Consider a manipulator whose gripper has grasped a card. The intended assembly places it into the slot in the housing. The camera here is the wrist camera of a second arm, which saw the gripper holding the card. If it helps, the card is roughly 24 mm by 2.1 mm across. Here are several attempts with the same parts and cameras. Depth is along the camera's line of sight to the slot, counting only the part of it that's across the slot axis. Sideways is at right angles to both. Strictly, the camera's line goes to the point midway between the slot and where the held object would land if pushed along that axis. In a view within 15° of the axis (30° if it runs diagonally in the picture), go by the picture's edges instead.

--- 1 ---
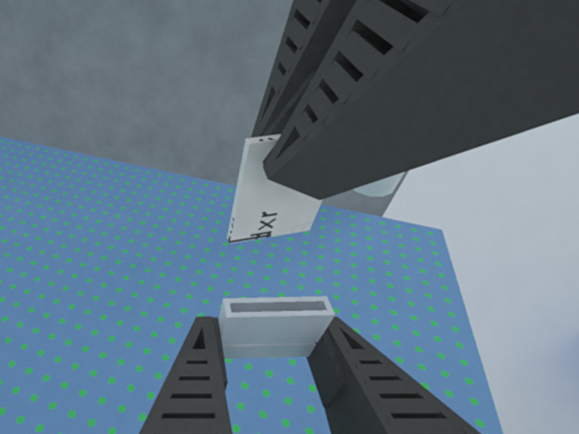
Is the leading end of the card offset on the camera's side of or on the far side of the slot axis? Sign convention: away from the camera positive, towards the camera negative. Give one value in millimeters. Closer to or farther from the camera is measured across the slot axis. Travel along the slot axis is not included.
17.5
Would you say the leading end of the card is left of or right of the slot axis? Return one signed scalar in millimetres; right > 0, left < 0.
-8.4
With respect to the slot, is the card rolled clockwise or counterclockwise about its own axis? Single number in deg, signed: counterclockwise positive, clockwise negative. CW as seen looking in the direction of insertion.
10
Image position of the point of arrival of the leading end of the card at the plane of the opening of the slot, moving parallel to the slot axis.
(263, 251)

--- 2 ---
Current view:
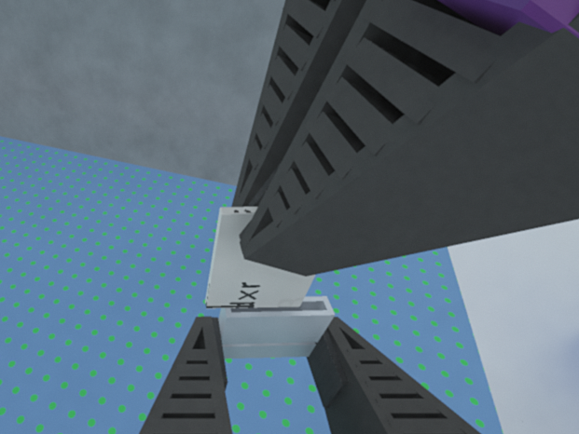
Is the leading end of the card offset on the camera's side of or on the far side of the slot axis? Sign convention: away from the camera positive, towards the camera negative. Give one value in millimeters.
-3.3
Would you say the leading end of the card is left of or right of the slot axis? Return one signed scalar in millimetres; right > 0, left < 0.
-6.1
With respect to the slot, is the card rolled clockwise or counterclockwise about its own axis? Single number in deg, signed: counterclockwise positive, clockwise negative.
0
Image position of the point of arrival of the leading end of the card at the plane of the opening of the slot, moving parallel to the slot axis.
(251, 306)

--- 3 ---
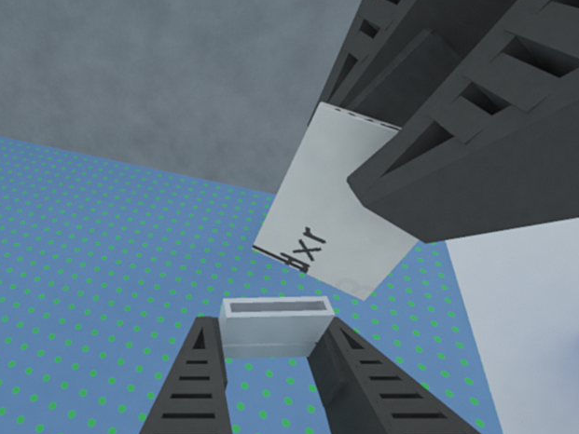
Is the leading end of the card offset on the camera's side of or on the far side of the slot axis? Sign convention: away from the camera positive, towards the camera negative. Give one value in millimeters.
-3.7
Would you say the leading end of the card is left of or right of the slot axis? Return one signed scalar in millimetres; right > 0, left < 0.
2.5
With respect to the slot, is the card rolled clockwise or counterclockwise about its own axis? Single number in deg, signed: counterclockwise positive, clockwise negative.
-30
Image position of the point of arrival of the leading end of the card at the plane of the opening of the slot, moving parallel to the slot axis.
(282, 321)

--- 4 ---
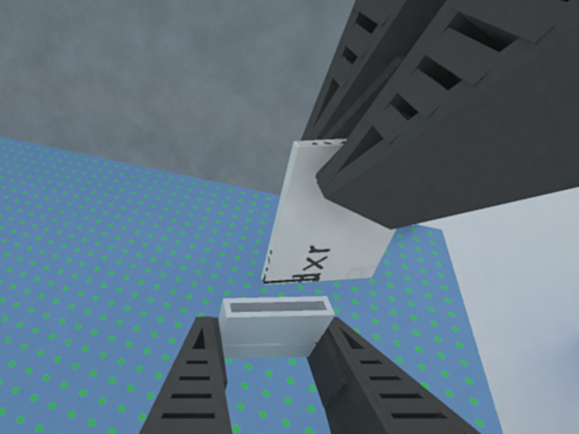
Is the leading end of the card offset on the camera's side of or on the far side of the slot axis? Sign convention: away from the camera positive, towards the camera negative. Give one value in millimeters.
-0.8
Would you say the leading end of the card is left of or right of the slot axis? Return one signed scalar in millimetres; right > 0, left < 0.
5.0
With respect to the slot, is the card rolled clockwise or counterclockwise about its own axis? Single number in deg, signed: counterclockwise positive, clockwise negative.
3
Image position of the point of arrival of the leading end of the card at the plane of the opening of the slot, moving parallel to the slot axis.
(296, 317)

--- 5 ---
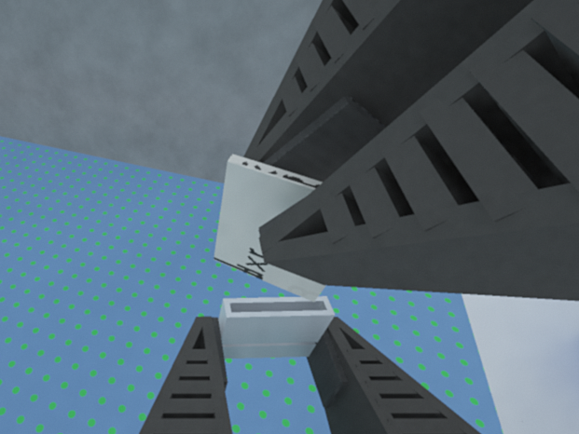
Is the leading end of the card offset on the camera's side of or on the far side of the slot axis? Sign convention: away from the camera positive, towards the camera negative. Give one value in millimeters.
-3.4
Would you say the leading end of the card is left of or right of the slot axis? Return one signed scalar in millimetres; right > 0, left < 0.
-5.7
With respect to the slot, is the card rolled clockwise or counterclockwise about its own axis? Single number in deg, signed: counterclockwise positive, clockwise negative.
-31
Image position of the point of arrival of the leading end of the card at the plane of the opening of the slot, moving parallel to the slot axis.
(252, 307)

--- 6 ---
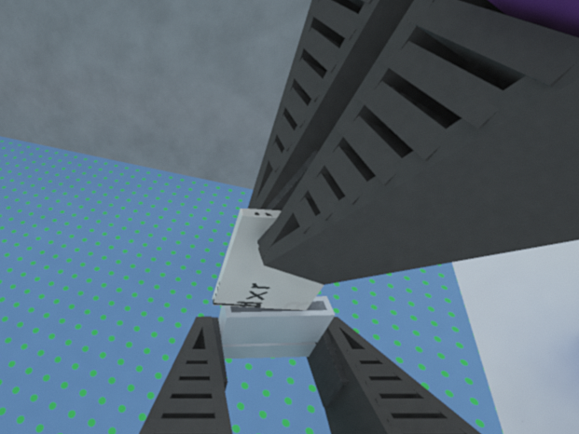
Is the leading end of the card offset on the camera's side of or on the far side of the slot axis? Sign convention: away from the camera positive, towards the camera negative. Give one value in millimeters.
-2.5
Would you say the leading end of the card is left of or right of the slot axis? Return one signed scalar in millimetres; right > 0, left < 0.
-4.5
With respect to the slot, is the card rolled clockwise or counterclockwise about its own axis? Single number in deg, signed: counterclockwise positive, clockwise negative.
-3
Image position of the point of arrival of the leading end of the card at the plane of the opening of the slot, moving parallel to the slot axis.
(258, 306)

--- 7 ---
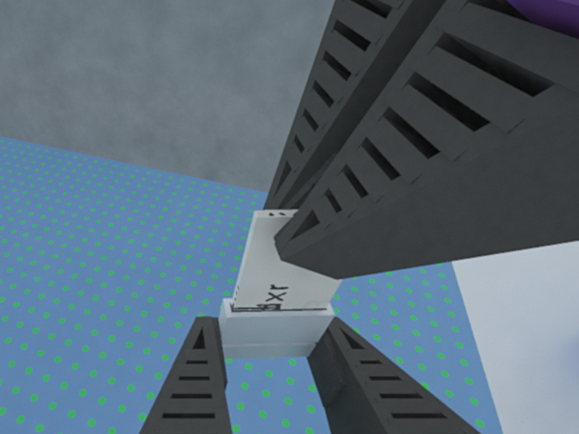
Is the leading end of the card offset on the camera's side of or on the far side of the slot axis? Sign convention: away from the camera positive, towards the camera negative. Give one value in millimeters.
0.0
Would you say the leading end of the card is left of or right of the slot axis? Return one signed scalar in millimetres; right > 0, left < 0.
0.0
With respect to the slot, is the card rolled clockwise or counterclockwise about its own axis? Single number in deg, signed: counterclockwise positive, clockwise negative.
0
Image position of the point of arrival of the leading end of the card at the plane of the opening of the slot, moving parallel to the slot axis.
(278, 306)

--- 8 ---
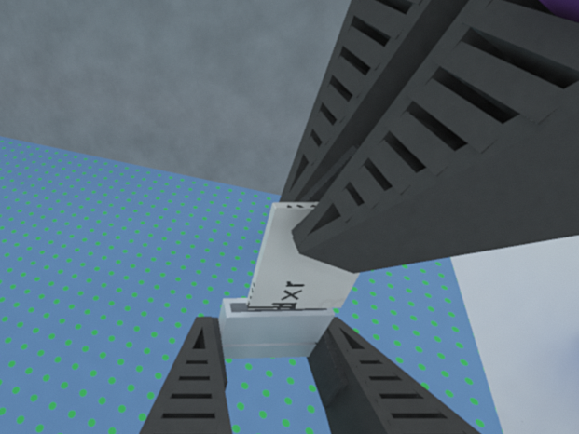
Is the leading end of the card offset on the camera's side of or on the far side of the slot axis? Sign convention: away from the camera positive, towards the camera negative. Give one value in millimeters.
2.1
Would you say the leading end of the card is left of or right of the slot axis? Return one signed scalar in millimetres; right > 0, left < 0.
3.3
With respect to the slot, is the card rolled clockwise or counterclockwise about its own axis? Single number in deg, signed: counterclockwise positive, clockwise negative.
0
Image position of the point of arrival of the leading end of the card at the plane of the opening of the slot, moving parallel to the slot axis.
(292, 306)
